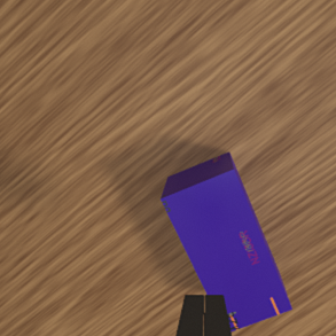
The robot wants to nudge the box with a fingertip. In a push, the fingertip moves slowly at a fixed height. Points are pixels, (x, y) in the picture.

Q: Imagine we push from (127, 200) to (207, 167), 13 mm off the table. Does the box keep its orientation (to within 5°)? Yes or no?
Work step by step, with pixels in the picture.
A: In the picture, it goes mostly right.
The center of mass is at (227, 240). Projected to the push's height, it's at (227, 235).
The push's line passes above the center of mass.
Pushing right, above the center of mass, turns it clockwise.
Answer: No
